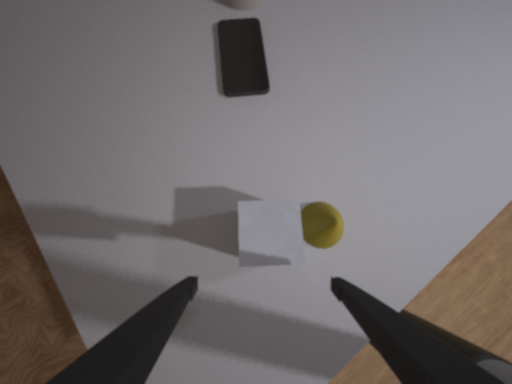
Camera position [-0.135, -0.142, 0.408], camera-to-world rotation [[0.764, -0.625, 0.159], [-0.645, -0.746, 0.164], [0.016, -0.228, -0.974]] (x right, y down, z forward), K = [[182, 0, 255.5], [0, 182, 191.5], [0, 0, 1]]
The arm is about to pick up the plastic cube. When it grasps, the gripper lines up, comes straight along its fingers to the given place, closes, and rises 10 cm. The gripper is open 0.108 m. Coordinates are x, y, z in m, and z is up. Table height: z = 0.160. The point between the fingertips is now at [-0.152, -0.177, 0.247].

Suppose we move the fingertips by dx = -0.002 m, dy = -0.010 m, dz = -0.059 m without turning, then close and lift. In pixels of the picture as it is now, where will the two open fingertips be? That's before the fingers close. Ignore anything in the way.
[218, 277] and [314, 278]

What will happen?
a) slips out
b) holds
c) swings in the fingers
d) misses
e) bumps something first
d
